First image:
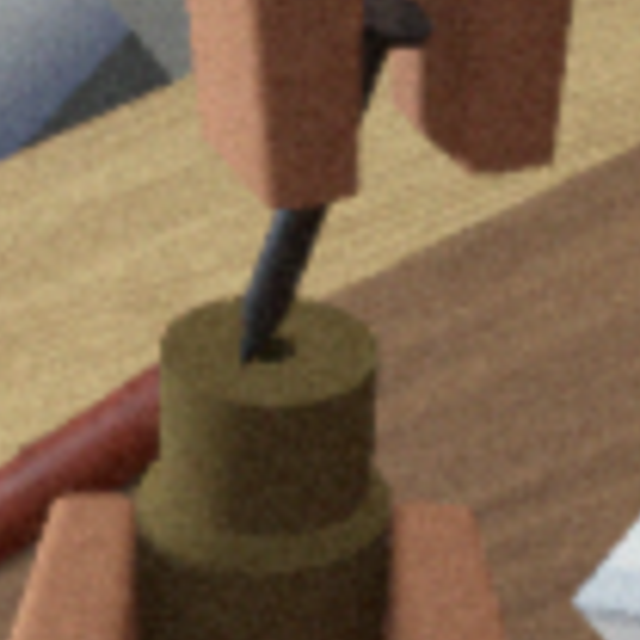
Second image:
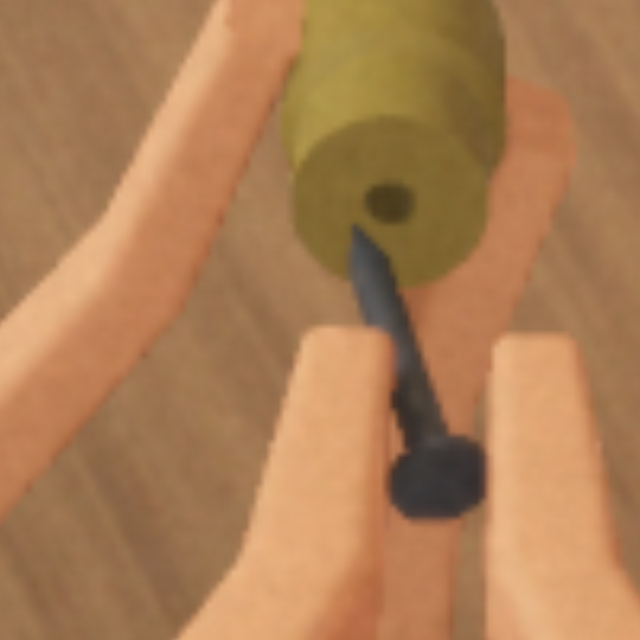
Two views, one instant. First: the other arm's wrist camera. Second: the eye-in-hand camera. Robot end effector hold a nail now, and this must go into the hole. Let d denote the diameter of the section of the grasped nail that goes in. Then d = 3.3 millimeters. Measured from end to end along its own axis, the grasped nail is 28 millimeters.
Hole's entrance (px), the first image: [269, 347]
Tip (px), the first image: [244, 364]
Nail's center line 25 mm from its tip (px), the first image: [363, 47]
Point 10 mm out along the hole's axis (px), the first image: [273, 218]
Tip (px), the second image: [355, 226]
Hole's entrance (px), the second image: [390, 204]
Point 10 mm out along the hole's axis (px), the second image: [386, 273]
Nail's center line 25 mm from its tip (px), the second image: [431, 453]
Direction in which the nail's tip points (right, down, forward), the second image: [-0.27, -0.59, 0.76]
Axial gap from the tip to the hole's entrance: 0 mm
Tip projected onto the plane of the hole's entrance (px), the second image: [355, 225]
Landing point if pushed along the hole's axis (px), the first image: [244, 367]
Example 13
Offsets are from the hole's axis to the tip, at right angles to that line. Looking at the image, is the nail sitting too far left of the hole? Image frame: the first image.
Yes
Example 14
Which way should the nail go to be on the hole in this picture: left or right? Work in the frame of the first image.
right
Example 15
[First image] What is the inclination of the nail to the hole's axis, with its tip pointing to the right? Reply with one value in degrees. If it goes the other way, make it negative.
-16
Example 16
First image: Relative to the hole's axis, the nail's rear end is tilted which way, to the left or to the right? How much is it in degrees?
Right, 16°
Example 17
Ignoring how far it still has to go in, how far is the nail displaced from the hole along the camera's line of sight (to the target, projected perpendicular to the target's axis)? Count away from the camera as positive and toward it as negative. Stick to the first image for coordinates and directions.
-3 mm
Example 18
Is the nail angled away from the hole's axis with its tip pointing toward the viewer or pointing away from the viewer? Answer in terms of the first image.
Away
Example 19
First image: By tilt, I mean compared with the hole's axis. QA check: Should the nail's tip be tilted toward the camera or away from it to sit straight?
The tip should be tilted 3° toward the camera.
